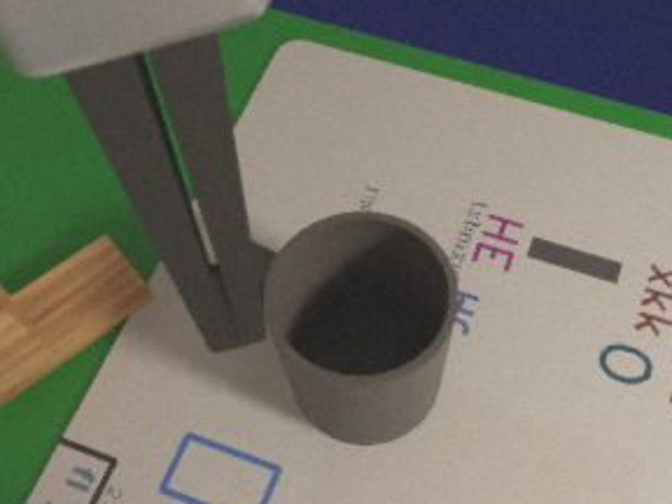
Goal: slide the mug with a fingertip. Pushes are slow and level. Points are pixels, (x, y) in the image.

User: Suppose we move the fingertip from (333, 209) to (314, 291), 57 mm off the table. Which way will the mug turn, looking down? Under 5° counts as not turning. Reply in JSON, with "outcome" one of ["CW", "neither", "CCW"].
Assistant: {"outcome": "CCW"}
